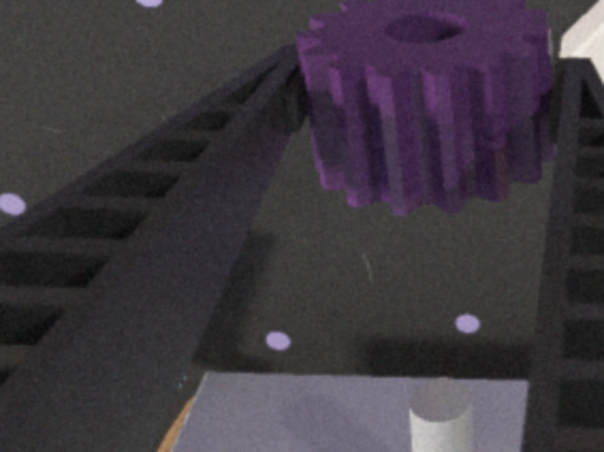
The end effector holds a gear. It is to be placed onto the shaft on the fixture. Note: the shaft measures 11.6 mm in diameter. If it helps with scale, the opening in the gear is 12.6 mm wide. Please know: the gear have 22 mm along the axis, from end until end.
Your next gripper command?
Tilt the gear's back end 2° right and 6° towards the camera, pivoting on its leading end. Move the gear 0.0017 m left. Then push it straight on.
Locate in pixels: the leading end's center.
(438, 155)
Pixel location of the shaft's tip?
(440, 399)
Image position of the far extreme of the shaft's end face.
(439, 377)
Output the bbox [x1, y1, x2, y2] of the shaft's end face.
[409, 377, 471, 422]
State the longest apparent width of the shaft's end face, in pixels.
63
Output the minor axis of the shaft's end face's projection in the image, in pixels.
44
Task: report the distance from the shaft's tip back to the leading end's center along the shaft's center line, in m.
0.0549
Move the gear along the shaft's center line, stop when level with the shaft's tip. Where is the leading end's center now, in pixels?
(449, 396)
